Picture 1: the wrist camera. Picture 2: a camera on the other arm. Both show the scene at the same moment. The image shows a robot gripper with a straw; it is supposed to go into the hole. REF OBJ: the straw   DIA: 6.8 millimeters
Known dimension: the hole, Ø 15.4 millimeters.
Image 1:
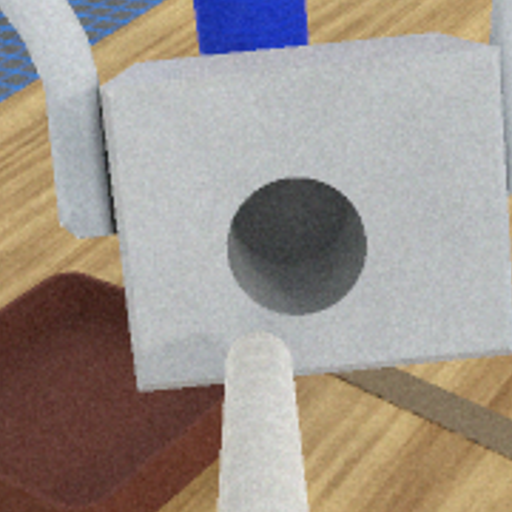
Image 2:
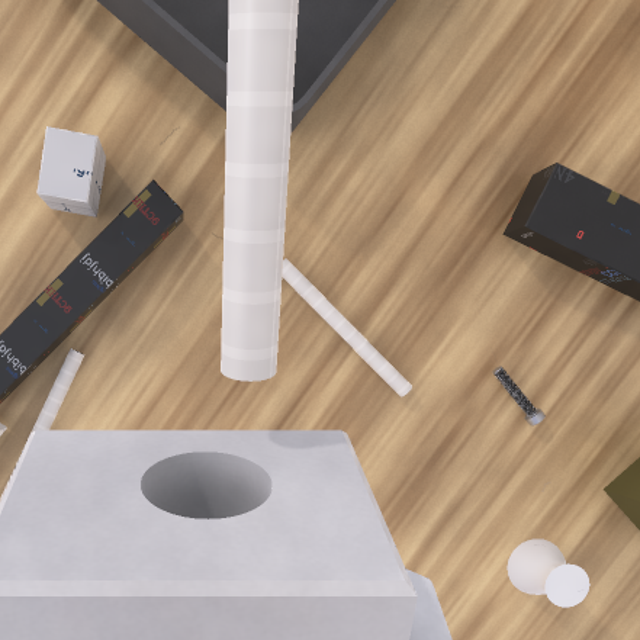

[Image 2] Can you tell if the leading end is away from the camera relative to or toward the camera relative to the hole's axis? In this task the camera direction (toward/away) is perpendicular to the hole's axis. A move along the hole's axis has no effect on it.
Away
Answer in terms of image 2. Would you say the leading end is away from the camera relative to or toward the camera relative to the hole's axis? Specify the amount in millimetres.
Away, 10 mm
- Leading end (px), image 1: [258, 363]
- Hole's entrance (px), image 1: [296, 247]
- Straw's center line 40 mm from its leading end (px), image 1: [262, 498]
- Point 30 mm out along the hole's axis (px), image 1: [308, 307]
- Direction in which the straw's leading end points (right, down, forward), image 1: [-0.02, -0.24, 0.97]
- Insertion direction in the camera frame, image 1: [-0.02, -0.24, 0.97]
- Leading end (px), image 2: [248, 370]
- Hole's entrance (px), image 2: [206, 482]
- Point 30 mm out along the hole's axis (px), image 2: [209, 216]
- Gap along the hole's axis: 10 mm
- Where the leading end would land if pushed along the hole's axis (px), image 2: [245, 443]
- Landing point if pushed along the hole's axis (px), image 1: [258, 340]
